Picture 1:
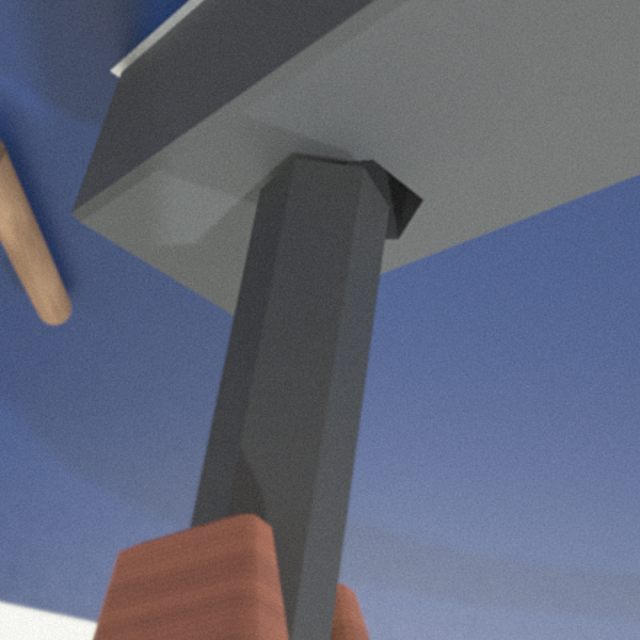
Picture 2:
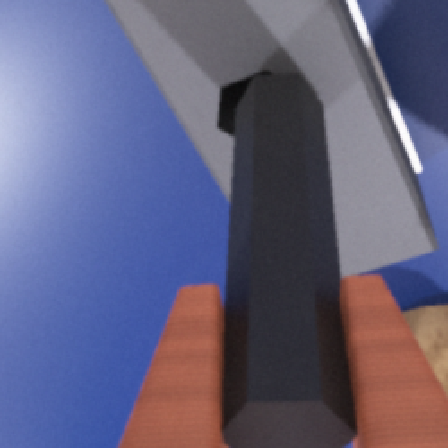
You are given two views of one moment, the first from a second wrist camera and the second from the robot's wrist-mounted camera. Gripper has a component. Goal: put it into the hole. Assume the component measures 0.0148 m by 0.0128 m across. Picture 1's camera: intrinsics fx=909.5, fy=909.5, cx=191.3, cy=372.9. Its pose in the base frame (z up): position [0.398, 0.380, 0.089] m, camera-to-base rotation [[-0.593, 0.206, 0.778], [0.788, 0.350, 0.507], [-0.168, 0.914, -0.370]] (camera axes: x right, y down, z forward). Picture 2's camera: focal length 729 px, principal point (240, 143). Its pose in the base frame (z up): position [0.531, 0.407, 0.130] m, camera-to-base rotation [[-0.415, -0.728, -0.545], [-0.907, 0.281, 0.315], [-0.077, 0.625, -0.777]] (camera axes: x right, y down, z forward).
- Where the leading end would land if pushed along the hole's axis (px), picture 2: (278, 102)
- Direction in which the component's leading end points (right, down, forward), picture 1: [0.20, -0.89, 0.40]
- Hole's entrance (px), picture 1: (350, 203)
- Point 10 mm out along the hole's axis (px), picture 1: (336, 275)
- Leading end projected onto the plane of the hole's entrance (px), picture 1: (326, 188)
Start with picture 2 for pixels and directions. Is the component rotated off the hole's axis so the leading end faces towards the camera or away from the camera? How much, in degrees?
Towards, 1.2°
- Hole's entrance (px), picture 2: (260, 111)
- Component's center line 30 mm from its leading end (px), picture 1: (282, 440)
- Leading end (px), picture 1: (324, 198)
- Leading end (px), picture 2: (279, 106)
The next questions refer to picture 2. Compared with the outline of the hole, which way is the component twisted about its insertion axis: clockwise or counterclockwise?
It's twisted clockwise.
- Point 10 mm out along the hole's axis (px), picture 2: (262, 146)
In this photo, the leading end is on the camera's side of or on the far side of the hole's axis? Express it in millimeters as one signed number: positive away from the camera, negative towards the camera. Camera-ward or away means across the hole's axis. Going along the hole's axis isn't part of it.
-2
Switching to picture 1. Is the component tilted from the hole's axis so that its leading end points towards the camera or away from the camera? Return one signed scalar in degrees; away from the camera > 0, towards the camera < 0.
-0.9
